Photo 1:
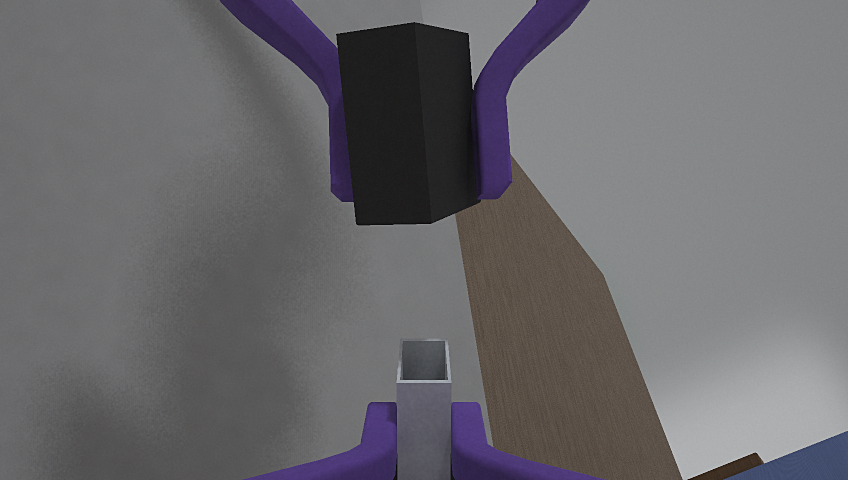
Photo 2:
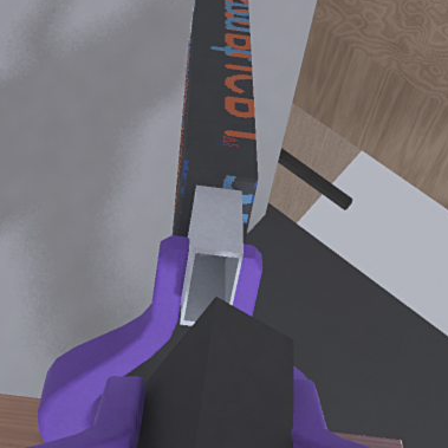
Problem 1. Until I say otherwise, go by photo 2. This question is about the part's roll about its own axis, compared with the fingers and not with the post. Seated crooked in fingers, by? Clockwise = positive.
+32°
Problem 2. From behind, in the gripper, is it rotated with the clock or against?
with
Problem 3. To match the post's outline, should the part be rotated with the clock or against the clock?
against
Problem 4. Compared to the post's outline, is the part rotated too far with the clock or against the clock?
with
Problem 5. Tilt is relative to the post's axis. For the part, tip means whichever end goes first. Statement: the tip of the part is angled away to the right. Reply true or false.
true
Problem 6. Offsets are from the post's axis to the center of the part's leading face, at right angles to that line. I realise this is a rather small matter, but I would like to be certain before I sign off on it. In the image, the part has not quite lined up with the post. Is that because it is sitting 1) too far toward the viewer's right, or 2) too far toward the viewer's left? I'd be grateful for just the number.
1
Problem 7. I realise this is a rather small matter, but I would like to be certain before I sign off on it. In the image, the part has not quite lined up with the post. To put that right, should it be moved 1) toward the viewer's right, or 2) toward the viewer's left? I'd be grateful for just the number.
2
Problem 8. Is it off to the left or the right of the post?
right
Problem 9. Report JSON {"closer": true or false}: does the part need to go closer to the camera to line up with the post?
{"closer": false}
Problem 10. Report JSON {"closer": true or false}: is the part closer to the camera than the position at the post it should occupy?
{"closer": true}
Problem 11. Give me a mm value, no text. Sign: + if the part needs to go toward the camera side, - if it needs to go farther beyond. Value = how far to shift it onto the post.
-7.1
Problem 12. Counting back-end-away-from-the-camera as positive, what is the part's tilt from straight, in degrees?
-5 degrees
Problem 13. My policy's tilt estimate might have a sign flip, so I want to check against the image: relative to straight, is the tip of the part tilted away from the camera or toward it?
The tip is tilted away from the camera.
